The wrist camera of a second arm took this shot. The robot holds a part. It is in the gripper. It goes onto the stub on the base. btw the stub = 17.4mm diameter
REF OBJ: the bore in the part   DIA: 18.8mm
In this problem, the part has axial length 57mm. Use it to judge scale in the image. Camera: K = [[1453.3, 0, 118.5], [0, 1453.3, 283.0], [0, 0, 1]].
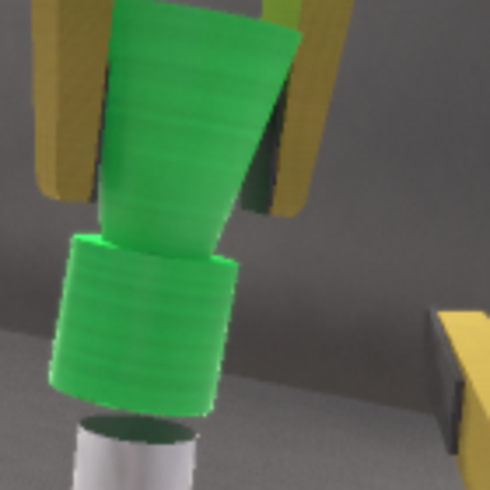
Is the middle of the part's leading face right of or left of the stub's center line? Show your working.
Leading end at (130, 395), stub at (138, 428)
Gap along the axis ≈ 3.8 mm
Pushed straight on, it lands at (127, 420)
Its miss has a component of 11.3 px left
Scale that way ≈ 6.75 px/mm
Offset = 11.3 / 6.75 = 1.7 mm
Answer: left
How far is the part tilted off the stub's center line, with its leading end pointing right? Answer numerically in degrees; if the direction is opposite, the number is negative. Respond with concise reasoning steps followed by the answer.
Leading end at (130, 395)
50 mm back along its center line: (189, 62)
If it were straight, that would be at (164, 58)
The difference has a component of 24.4 px right
At about 6.88 px/mm, that's 24.4 / 6.88 = 3.5 mm
Its upper end leans asin(3.5 / 50) = 4° that way, so its leading end points left
Answer: -4
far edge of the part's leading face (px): (131, 381)
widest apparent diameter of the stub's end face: 118 px
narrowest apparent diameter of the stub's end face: 27 px
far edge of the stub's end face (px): (139, 415)
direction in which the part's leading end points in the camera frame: [-0.17, 0.98, 0.10]
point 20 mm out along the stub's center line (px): (152, 294)
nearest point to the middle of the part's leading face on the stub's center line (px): (140, 403)
